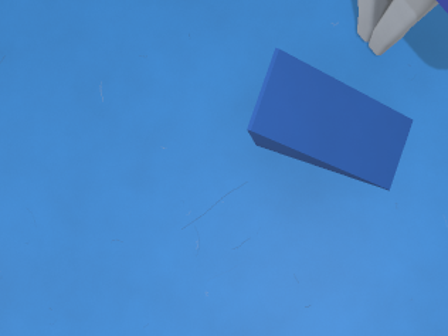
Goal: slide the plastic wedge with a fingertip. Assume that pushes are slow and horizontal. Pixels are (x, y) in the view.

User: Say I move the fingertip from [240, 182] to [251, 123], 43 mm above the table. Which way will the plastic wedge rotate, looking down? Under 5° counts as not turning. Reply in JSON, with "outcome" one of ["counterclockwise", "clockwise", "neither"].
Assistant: {"outcome": "clockwise"}
